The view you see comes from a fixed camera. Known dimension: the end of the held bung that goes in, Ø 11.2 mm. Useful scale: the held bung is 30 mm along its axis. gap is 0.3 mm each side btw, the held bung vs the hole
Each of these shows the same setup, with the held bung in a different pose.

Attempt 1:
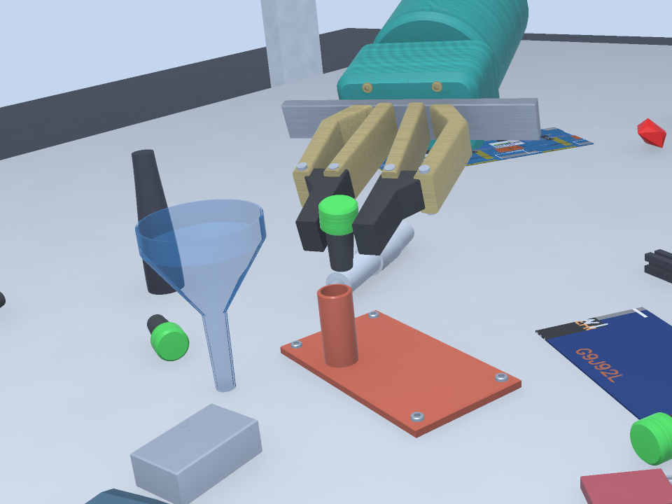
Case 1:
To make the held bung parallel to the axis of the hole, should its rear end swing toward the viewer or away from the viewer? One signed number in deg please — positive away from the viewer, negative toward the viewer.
11

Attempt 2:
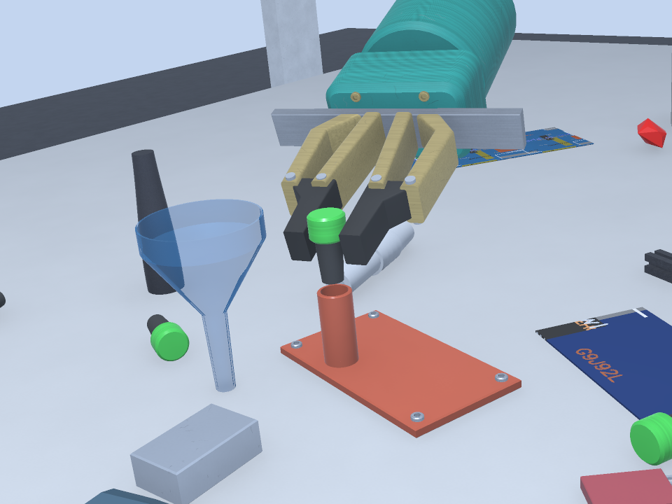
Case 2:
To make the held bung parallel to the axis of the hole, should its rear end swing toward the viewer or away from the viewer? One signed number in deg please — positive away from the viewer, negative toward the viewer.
0

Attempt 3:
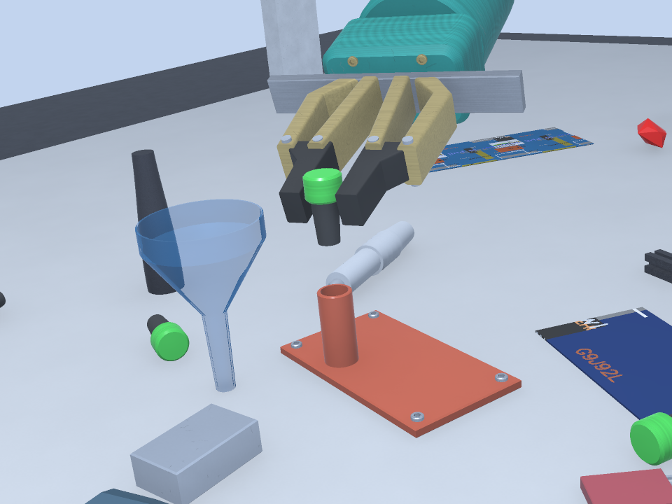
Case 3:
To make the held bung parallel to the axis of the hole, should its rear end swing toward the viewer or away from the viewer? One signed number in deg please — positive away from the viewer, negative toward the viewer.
0
